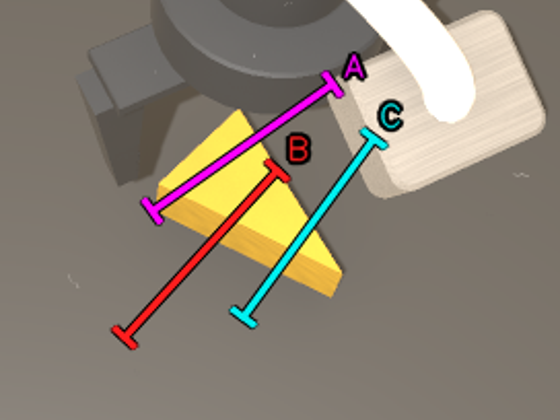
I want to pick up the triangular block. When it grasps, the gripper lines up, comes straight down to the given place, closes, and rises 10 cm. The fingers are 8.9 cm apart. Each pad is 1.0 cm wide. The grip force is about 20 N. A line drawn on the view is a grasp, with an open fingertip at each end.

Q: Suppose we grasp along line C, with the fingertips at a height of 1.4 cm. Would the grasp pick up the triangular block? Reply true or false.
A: true
